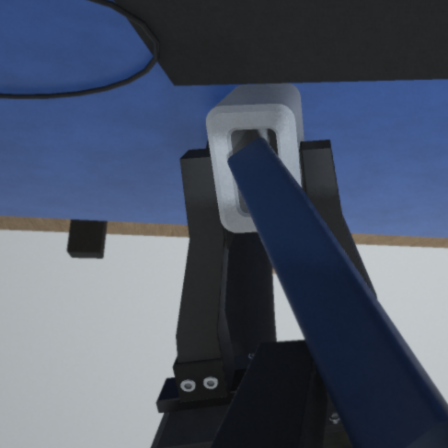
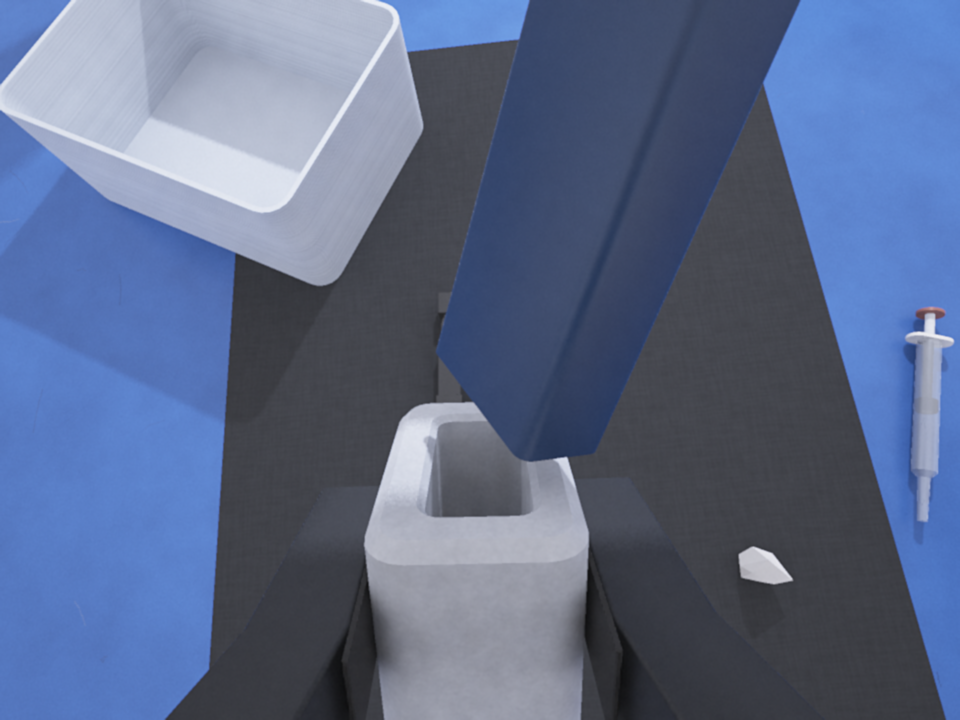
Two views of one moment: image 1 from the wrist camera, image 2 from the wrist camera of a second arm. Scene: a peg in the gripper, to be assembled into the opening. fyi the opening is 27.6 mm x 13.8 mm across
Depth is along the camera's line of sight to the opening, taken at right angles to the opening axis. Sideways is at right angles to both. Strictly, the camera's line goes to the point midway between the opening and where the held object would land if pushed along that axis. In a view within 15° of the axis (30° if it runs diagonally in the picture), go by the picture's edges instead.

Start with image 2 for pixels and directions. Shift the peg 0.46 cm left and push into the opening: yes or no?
No. Swing the peg's back end 17° left and 8° farther from the camera, pivoting on its tip. Turn it 29° clockwise, as seen from its back end. Then make that move, and push it straight in.
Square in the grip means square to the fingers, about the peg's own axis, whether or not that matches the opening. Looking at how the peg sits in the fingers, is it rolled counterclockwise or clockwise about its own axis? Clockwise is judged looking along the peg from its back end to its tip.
counterclockwise
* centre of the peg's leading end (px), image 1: x=269, y=180
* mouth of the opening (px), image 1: x=257, y=172
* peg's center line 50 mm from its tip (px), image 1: x=319, y=269
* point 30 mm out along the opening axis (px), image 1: x=245, y=205
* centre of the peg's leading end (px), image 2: x=510, y=396
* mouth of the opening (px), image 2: x=479, y=456
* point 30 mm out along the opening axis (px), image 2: x=472, y=248
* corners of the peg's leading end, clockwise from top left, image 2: x=432, y=347, x=503, y=347, x=601, y=452, x=519, y=463
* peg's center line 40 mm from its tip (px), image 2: x=616, y=90
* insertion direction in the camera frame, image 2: [0.03, 0.94, 0.34]
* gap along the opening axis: 0.94 cm
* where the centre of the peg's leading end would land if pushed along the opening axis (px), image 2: x=510, y=455
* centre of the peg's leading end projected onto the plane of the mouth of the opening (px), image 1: x=272, y=172
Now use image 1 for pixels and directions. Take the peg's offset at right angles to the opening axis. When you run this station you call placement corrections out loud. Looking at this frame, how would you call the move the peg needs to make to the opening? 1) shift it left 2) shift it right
1
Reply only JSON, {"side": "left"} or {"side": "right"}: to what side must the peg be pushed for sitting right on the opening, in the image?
{"side": "left"}
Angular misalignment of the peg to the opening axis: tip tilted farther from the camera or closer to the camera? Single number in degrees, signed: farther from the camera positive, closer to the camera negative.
-1
